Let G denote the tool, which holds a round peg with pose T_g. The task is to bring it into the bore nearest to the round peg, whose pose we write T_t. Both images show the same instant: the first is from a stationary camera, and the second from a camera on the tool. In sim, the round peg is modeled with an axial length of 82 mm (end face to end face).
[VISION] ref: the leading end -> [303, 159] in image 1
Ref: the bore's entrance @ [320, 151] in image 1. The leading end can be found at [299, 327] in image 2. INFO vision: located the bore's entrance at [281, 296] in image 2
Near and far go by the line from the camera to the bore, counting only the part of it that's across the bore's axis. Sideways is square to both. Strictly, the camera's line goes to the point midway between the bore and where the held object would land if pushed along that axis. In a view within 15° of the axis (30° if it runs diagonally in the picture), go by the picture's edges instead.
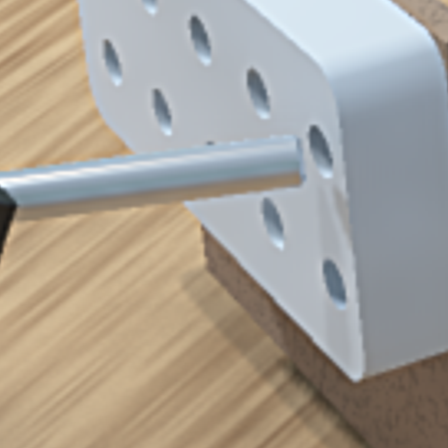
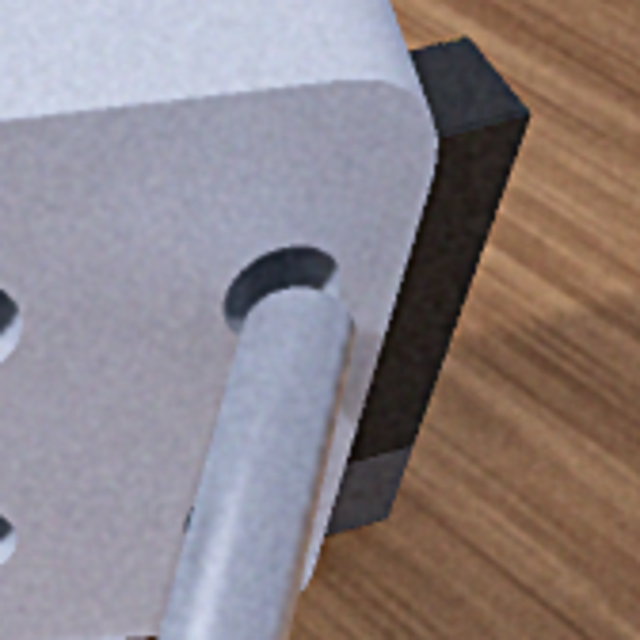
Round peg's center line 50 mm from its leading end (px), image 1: [21, 195]
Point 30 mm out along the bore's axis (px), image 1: [165, 198]
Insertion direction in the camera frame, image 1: [0.89, -0.25, 0.37]
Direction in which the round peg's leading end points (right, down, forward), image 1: [0.99, -0.12, 0.06]
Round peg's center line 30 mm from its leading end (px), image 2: [232, 599]
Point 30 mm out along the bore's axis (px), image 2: [353, 565]
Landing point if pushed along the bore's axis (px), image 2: [291, 296]
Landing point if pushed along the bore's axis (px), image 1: [322, 153]
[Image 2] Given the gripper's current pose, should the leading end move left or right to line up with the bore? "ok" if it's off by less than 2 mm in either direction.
ok
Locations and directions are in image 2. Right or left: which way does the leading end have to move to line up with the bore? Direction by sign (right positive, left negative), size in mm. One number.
-1
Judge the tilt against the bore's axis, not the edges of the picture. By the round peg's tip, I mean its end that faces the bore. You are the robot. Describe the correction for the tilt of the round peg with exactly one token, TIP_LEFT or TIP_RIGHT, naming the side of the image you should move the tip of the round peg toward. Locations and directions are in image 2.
TIP_LEFT
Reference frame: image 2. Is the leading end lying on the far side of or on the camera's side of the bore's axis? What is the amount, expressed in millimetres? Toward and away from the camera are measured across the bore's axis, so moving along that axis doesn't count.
0 mm
